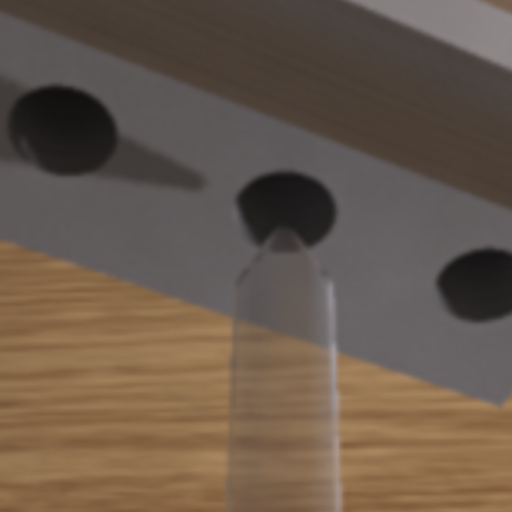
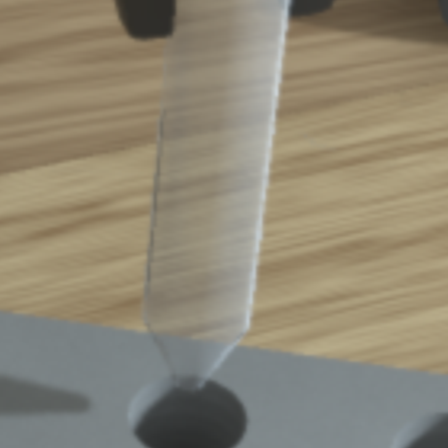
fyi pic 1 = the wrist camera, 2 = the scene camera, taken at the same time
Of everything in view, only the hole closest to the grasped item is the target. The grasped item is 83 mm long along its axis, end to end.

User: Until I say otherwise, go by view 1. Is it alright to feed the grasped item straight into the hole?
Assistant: Yes. It's lined up and straight, so guide it straight in.
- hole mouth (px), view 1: (284, 213)
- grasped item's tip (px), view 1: (283, 236)
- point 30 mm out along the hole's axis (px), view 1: (285, 363)
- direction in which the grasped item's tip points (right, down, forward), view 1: [0.00, -0.72, 0.70]
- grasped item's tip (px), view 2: (189, 381)
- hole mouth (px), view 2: (187, 418)
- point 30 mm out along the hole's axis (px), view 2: (206, 241)
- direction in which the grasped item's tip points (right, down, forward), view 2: [-0.03, 0.65, 0.76]
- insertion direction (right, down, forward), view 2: [-0.03, 0.66, 0.75]
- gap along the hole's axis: 5.8 mm
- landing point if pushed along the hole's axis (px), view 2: (185, 414)
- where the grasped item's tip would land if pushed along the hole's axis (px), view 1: (283, 209)
